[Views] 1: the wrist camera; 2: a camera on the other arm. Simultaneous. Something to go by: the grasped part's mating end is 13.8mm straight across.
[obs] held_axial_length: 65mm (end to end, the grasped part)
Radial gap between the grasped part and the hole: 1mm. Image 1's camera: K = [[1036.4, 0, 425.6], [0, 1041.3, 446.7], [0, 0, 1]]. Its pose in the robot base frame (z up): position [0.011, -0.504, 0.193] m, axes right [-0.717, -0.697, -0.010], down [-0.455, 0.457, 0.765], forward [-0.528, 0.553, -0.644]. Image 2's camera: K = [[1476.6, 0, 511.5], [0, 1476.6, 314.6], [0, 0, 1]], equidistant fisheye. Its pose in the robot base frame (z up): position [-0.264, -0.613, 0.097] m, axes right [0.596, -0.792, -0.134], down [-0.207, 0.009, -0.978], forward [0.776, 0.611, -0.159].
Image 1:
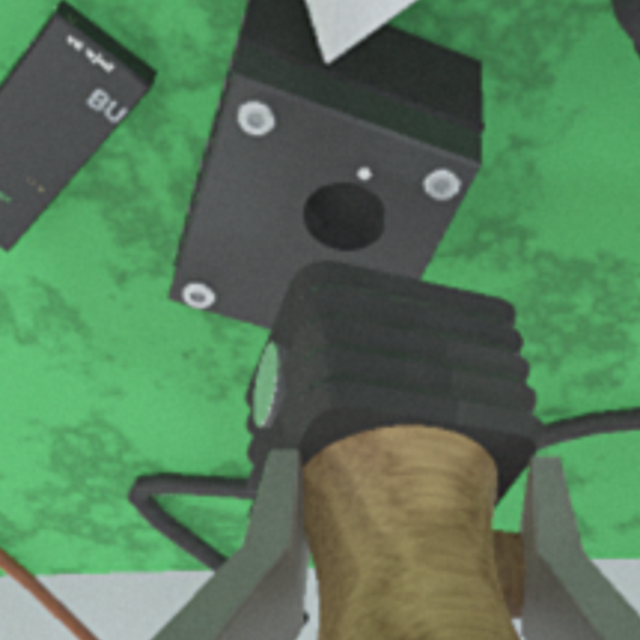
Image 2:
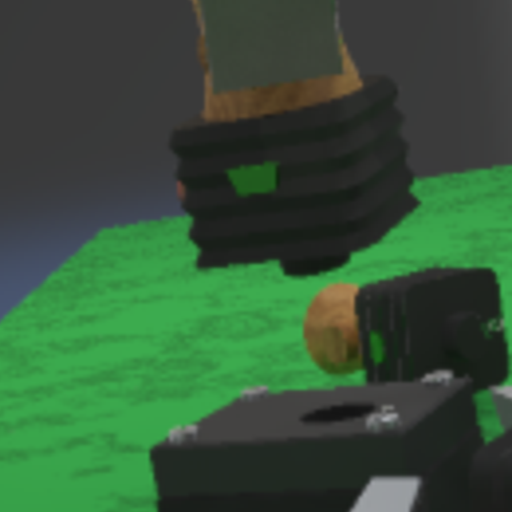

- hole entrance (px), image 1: (345, 217)
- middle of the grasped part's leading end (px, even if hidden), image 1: (374, 330)
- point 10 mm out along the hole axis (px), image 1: (341, 252)
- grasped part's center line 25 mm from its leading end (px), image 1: (389, 449)
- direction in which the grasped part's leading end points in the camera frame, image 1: [-0.13, -0.79, 0.60]
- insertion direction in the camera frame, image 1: [0.01, -0.76, 0.64]
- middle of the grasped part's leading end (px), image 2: (317, 266)
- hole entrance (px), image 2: (338, 413)
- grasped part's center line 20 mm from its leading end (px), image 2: (296, 166)
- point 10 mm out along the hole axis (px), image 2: (330, 364)
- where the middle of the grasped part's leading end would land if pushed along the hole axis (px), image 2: (341, 419)
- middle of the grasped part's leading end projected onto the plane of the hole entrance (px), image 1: (381, 215)
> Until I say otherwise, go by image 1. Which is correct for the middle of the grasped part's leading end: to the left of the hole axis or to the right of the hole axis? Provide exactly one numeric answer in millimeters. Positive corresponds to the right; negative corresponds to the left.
7
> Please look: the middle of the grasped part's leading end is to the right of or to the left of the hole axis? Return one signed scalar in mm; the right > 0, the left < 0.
7
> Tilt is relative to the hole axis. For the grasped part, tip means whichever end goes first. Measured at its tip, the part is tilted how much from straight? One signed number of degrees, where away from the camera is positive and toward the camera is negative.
-2°
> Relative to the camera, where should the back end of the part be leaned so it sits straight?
Toward the camera
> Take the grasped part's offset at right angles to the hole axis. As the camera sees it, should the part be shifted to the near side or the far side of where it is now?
the far side
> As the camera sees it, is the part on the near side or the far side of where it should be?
the near side
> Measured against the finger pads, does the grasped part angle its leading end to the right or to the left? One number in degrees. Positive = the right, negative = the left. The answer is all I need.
-8
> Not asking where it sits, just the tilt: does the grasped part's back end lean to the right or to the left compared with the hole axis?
right
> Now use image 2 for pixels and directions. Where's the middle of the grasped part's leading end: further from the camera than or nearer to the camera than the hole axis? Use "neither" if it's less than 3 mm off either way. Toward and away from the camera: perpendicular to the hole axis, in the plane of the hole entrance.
nearer
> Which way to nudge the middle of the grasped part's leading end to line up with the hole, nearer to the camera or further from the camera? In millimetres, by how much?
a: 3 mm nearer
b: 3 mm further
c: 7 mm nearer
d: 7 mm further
d
